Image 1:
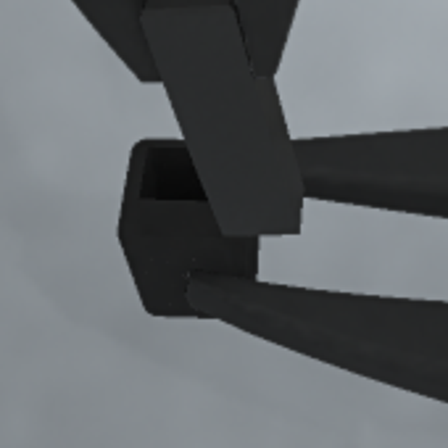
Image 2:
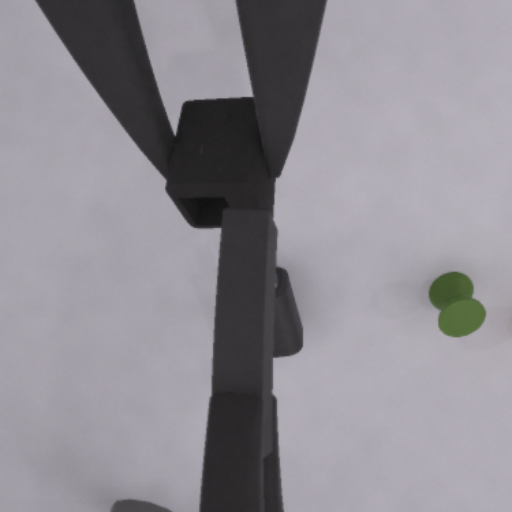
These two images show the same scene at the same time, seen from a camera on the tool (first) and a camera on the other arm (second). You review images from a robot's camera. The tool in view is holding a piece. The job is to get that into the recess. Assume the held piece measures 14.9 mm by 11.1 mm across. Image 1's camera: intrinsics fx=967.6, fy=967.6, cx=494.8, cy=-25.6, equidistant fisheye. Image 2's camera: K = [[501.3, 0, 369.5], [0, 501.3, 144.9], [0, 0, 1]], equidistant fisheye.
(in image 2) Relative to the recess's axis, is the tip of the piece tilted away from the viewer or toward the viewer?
Toward

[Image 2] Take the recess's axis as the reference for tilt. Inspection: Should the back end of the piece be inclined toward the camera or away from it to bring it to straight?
The back end should be inclined 8° toward the camera.

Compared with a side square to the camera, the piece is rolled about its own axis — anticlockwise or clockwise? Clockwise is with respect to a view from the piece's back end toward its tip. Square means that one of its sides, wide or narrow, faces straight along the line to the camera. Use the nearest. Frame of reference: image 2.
Anticlockwise

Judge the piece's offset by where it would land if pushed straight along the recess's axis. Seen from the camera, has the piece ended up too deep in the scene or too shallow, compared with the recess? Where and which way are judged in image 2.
Too shallow

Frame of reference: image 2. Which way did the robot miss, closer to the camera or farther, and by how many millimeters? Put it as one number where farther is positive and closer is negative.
-24.0 mm

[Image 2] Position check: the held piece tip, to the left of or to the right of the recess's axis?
Right

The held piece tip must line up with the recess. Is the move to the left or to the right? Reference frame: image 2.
Left

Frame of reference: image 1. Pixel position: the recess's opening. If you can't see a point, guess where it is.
(183, 173)

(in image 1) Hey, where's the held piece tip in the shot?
(264, 214)

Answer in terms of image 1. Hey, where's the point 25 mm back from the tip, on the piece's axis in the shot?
(236, 129)

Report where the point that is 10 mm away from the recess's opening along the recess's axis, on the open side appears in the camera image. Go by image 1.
(177, 144)

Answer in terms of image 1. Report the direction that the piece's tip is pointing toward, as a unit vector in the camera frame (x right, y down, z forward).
[0.03, 0.76, 0.65]

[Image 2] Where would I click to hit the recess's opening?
(209, 211)

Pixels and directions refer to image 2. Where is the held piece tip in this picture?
(251, 217)

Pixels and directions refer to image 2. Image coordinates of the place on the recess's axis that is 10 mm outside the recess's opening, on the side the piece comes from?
(205, 242)

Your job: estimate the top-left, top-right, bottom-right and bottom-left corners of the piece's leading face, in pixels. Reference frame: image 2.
(227, 207), (266, 208), (274, 225), (238, 225)

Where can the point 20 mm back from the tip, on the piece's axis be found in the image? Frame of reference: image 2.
(247, 297)

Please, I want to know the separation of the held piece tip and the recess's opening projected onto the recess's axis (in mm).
11.9 mm

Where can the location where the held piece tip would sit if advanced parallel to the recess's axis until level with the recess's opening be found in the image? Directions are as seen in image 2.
(255, 176)

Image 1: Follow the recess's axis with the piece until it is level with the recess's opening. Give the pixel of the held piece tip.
(269, 247)
